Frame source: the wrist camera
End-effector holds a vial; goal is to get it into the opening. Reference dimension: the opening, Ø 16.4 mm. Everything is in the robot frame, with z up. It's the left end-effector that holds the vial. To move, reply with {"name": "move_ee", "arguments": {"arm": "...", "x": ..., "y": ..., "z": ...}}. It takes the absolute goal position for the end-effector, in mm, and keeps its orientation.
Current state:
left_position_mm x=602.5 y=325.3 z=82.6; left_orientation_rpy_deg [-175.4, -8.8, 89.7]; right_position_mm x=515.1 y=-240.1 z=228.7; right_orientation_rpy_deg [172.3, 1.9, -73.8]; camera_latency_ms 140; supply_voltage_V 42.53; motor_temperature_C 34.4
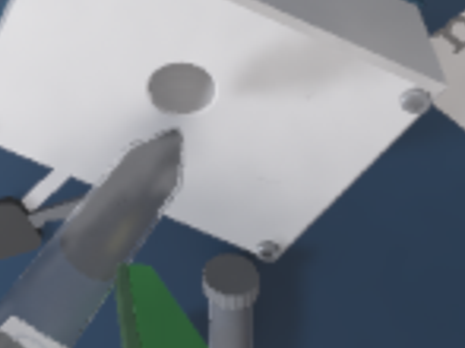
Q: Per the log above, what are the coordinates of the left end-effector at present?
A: x=602.5 y=325.3 z=82.6
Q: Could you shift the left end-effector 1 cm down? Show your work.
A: Now at x=602.5 y=325.3 z=82.6
Move by x=0.0 y=0.0 z=-10.0
x: 602.5 + 0.0 = 602.5
y: 325.3 + 0.0 = 325.3
z: 82.6 - 10.0 = 72.6
So: {"name": "move_ee", "arguments": {"arm": "left", "x": 602.5, "y": 325.3, "z": 72.6}}
